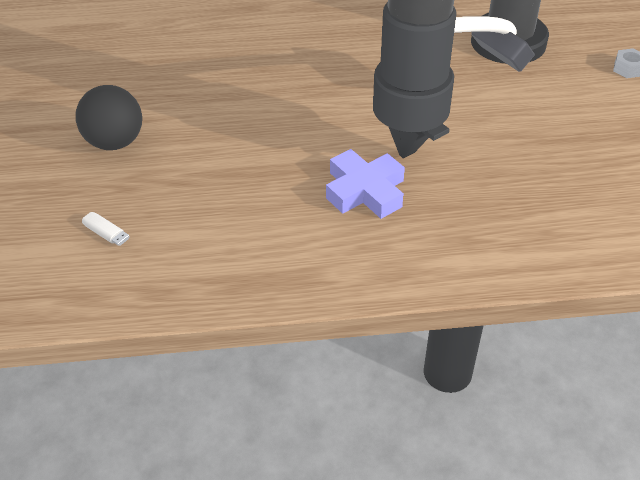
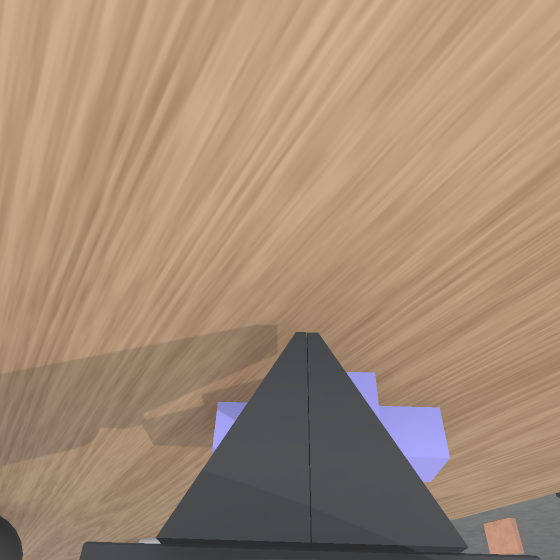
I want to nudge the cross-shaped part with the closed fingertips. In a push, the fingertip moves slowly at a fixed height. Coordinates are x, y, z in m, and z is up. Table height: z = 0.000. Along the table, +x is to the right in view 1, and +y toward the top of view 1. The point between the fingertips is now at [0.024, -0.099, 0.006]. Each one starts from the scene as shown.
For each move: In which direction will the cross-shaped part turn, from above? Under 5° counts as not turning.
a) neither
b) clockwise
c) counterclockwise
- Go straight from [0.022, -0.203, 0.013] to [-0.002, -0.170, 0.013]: a
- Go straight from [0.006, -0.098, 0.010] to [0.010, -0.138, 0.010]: b
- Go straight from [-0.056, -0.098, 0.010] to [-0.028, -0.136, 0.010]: a
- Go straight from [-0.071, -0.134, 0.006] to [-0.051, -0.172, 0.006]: c
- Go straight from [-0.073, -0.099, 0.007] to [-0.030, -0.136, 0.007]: a
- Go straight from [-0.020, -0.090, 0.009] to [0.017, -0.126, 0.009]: b
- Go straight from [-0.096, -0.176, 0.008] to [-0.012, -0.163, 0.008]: c
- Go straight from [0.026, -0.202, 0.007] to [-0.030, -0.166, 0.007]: b
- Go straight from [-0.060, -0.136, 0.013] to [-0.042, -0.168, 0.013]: c
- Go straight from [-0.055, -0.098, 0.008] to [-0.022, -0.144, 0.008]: a
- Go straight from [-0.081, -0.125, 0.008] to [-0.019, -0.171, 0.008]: c
